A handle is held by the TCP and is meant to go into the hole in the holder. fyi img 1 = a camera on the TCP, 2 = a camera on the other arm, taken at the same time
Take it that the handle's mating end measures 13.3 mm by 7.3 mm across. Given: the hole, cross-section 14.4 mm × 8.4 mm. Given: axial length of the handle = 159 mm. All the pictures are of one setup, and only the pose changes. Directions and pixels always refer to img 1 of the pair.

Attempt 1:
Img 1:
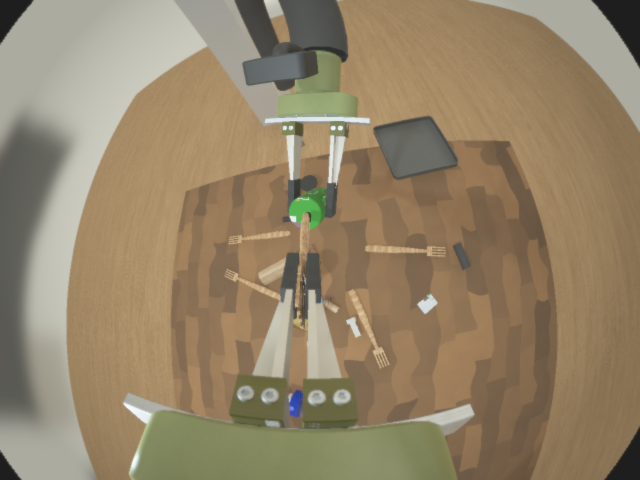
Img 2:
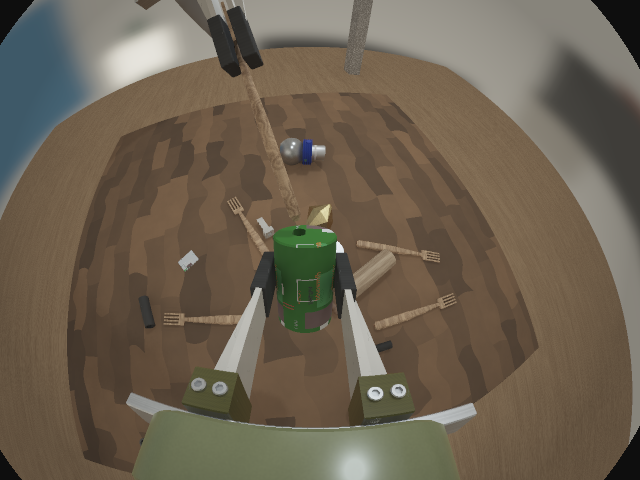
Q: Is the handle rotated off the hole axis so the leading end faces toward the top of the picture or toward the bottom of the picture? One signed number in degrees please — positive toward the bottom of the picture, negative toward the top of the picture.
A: -1
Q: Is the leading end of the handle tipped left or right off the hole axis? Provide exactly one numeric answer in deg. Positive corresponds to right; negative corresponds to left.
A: -19
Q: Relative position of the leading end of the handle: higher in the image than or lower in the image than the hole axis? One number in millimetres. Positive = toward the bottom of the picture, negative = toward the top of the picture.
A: -3.8
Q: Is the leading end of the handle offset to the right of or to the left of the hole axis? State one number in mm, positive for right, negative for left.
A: 1.5
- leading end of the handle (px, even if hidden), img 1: (306, 217)

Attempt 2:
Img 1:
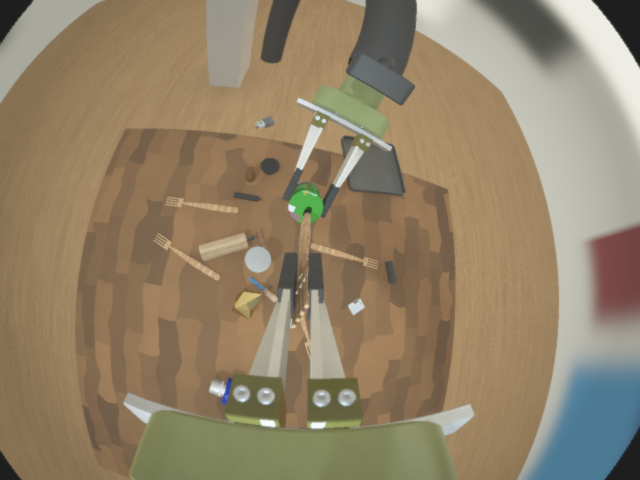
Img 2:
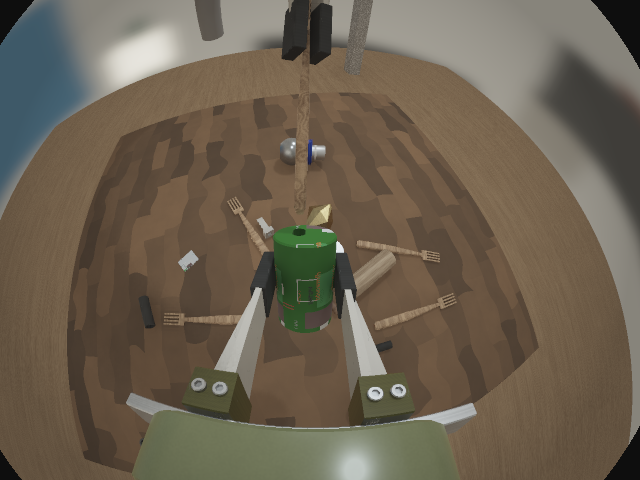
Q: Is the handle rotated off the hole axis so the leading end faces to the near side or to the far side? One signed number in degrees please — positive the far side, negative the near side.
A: 0
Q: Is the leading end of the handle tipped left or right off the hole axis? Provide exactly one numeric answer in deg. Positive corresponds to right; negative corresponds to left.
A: 2
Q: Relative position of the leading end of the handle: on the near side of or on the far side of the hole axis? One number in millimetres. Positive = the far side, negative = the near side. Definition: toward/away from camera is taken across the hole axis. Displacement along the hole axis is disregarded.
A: 2.2
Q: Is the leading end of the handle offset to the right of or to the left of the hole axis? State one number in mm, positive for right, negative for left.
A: -1.6
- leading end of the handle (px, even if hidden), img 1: (306, 217)

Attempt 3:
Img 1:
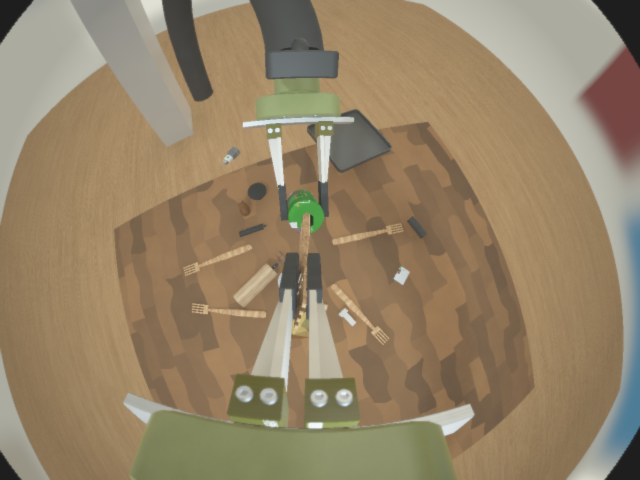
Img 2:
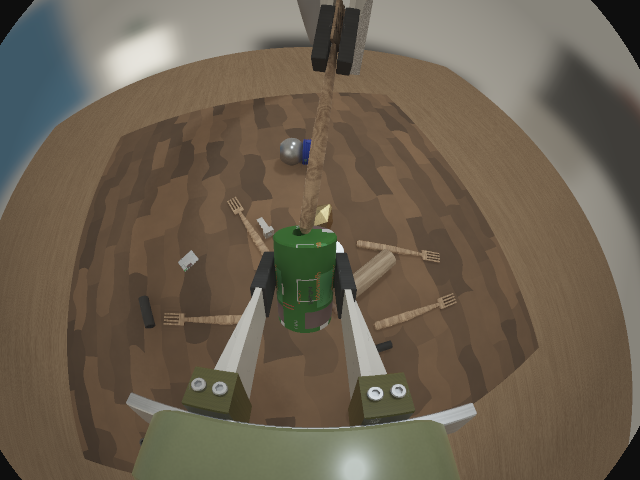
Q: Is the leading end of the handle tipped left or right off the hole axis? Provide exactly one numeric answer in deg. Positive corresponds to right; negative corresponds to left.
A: 7
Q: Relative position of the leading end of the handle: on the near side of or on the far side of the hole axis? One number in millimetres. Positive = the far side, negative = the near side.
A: -6.2
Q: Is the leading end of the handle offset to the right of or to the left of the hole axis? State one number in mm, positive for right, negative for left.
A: -2.7
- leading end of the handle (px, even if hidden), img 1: (306, 217)
